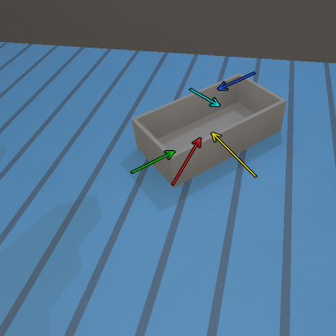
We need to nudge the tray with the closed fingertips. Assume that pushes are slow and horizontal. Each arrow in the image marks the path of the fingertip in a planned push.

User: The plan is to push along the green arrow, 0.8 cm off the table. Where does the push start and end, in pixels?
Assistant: From [131, 172] to [173, 151]

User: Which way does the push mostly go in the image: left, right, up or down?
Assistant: right

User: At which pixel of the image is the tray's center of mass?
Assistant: [210, 128]

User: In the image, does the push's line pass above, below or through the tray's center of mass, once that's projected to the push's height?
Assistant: Through it

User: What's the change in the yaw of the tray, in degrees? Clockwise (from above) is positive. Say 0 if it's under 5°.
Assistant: 0
